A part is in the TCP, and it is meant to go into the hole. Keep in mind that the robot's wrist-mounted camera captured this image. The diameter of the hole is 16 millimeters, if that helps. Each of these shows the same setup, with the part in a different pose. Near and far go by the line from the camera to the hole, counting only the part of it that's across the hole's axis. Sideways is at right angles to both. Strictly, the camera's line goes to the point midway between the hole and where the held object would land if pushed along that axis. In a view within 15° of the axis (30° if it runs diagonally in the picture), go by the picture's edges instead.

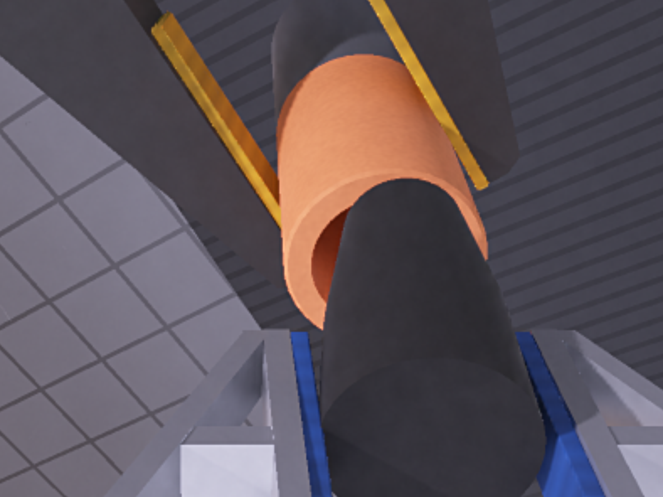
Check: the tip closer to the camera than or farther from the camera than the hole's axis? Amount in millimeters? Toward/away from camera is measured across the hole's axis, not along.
7 mm closer
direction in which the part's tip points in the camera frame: [0.10, -0.57, 0.82]
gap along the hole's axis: 6 mm

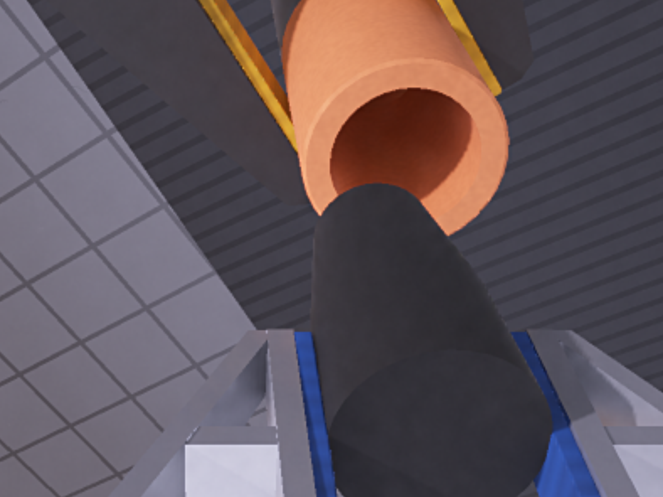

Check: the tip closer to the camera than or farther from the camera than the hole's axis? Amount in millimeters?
2 mm farther
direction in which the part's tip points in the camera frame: [-0.01, -0.54, 0.84]
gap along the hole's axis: 10 mm

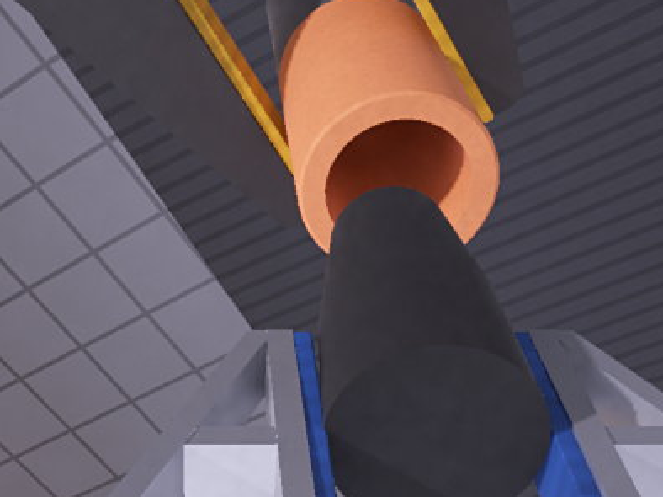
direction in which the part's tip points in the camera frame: [0.05, -0.53, 0.85]
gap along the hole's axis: 11 mm

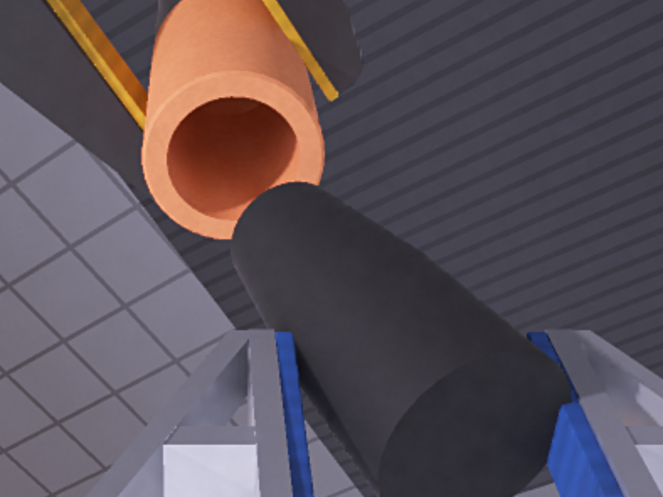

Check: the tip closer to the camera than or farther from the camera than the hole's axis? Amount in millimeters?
3 mm closer
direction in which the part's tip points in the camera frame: [-0.36, -0.54, 0.76]
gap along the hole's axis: 25 mm

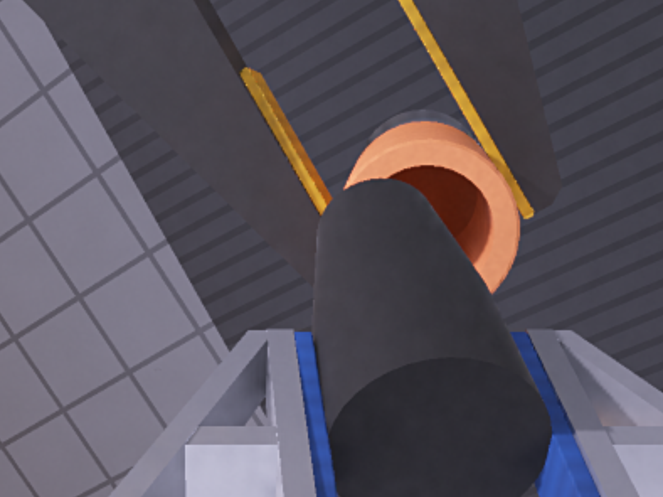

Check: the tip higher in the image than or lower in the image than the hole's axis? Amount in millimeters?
3 mm higher
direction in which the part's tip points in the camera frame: [0.00, -0.57, 0.82]

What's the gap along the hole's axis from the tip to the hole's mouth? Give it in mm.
Hard to tell when looking along the axis: about 14 to 28 mm. A side view would settle it.

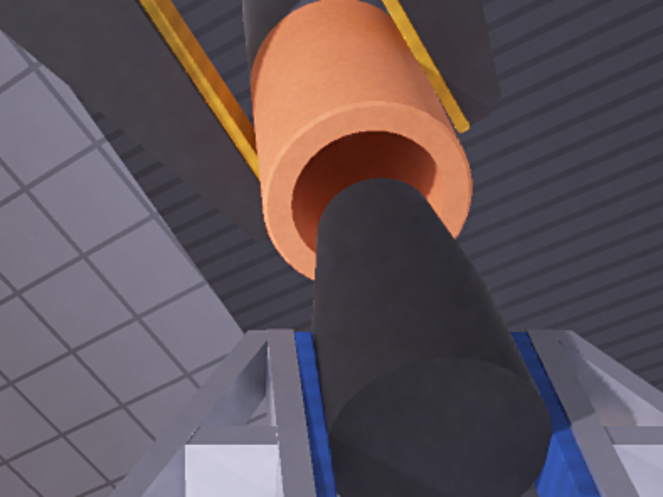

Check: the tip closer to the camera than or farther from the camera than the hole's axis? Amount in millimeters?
0 mm
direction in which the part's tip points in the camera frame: [0.00, -0.57, 0.82]
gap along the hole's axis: 7 mm

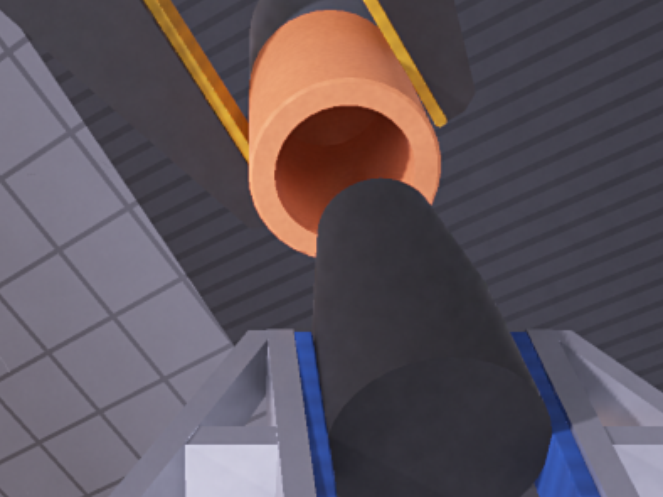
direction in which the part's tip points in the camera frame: [0.00, -0.57, 0.82]
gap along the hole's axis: 18 mm

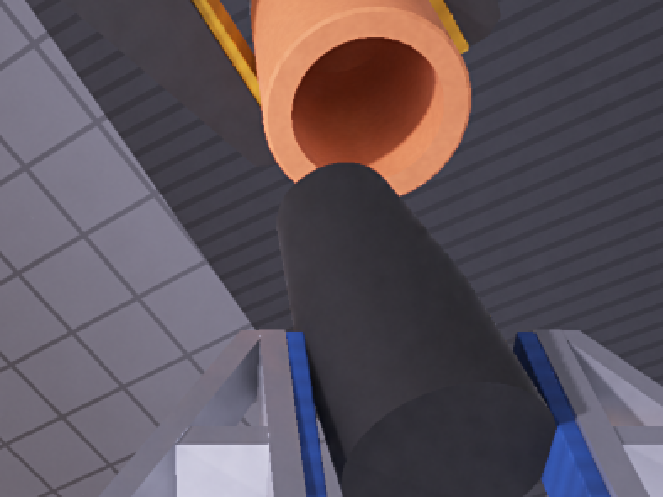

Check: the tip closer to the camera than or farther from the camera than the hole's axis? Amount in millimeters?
4 mm farther
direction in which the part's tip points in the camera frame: [-0.16, -0.65, 0.74]
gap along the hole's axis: 13 mm
